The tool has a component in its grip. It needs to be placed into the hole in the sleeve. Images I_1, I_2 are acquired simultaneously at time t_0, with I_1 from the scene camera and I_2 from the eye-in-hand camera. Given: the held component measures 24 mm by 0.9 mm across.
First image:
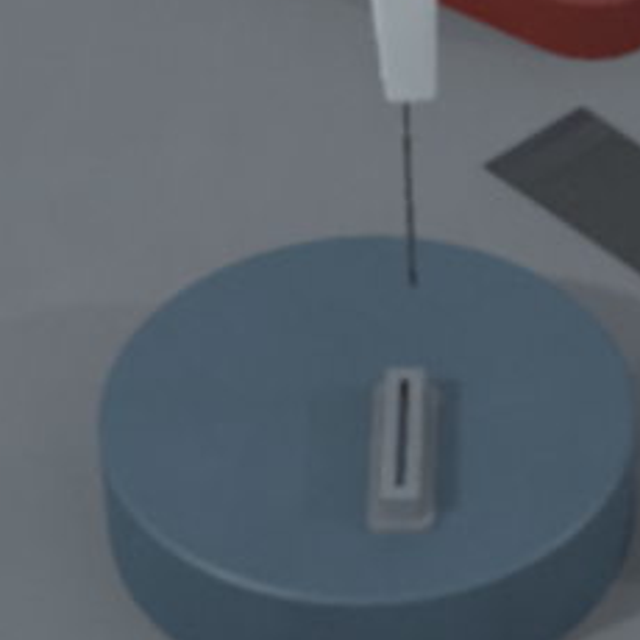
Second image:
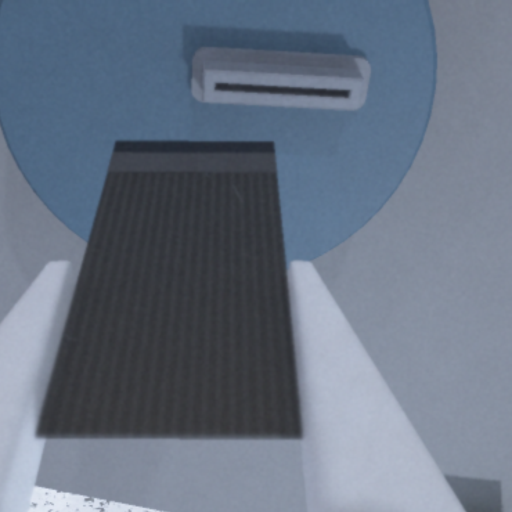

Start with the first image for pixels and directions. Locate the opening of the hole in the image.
(402, 430)
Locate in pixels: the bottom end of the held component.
(410, 236)
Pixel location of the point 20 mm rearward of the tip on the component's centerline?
(406, 133)
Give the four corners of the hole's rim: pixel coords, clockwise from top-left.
(400, 376), (409, 376), (404, 486), (395, 486)
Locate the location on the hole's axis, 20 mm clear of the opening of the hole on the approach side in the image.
(399, 334)
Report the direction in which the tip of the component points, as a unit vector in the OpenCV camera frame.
[-0.02, 0.74, 0.68]
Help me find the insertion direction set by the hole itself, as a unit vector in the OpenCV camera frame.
[-0.02, 0.72, 0.69]
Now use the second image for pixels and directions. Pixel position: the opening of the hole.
(282, 91)
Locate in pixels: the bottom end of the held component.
(194, 143)
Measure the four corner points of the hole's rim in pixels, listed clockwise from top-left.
(215, 83), (350, 90), (348, 98), (214, 91)
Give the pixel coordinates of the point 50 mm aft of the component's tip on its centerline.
(175, 365)
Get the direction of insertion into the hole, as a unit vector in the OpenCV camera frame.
[-0.01, -0.64, 0.77]
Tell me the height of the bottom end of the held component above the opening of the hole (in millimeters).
26.4 mm
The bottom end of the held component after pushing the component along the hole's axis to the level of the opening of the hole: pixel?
(198, 79)
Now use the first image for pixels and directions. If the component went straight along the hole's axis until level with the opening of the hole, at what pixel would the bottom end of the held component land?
(414, 363)
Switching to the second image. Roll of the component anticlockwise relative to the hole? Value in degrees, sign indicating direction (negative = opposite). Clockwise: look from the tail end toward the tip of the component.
4
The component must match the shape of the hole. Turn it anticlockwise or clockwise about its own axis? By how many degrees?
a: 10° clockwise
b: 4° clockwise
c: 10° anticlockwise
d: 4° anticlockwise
b
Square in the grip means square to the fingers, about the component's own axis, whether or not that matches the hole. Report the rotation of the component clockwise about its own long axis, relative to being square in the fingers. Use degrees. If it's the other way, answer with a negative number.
0
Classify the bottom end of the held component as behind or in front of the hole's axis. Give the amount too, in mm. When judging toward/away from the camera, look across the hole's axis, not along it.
in front, 3.5 mm
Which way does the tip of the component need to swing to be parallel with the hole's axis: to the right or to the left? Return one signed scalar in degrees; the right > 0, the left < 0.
-1
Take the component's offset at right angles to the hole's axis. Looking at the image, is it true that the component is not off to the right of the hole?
Yes
